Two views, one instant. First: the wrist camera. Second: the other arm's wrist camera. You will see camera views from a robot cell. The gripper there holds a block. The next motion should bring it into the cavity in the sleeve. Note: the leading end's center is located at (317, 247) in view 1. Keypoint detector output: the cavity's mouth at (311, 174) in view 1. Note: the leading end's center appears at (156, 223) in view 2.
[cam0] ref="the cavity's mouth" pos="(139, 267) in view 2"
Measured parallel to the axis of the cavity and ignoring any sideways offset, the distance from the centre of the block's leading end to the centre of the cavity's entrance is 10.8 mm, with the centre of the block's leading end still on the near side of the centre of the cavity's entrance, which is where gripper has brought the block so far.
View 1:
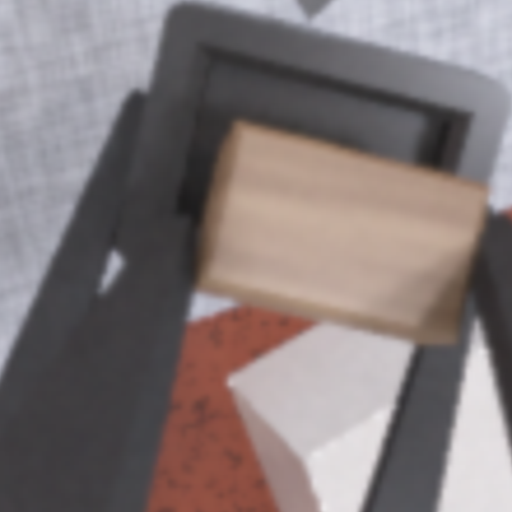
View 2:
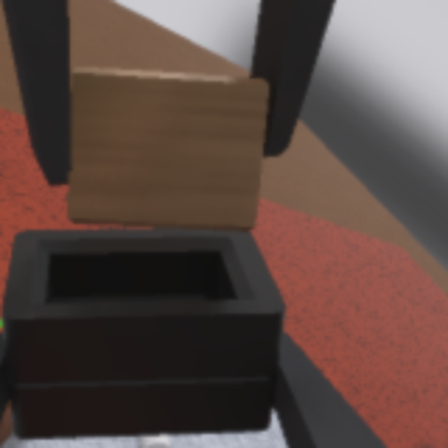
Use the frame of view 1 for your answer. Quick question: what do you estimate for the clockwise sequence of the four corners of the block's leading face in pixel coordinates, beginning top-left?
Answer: (225, 159), (434, 210), (407, 335), (196, 286)
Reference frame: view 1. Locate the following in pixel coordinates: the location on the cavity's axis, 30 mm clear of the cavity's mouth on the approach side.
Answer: (316, 219)
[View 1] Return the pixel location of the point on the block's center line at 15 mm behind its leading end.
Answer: (338, 238)
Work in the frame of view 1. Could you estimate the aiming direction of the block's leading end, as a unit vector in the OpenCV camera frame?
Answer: [-0.16, 0.04, 0.99]
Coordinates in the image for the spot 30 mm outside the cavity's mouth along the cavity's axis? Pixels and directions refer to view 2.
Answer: (141, 84)
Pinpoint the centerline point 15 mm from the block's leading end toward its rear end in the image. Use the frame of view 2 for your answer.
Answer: (162, 122)
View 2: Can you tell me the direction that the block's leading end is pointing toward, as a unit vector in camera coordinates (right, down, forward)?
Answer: [-0.05, 0.96, 0.26]
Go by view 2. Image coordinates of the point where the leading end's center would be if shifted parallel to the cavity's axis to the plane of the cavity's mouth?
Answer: (155, 285)
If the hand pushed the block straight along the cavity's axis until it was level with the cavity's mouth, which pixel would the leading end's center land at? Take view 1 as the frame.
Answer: (315, 230)
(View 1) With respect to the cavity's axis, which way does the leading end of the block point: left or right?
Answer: left
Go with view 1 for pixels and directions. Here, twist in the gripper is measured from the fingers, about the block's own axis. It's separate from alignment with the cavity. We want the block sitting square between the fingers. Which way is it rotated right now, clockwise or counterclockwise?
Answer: Right now it's rotated clockwise, by 13.3°.
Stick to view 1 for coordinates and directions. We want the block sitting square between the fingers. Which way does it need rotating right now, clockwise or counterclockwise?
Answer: It needs rotating counterclockwise, by 13.3°.
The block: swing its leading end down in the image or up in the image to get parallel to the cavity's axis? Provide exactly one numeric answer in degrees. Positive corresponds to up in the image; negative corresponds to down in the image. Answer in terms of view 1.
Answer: +16.0
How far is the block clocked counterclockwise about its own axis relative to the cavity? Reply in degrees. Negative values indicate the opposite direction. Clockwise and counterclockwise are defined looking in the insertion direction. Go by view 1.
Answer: +0.1
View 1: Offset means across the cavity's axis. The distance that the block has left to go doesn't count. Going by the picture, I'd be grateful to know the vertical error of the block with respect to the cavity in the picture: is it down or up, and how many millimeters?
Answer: Down, 7 mm
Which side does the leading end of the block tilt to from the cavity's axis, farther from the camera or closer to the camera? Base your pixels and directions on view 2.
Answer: closer
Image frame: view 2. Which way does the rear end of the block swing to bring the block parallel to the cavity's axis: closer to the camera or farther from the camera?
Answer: closer
